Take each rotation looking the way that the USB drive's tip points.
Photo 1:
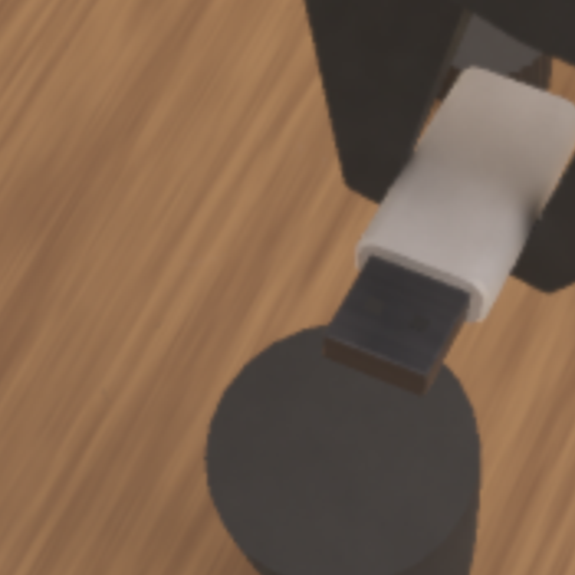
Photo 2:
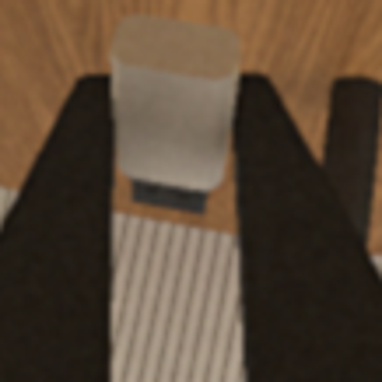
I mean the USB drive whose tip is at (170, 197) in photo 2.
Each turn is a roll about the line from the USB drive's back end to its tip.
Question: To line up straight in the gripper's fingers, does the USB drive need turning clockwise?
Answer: No
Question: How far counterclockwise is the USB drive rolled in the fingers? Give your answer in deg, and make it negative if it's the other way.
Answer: -12
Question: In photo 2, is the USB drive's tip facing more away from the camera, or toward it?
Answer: Away
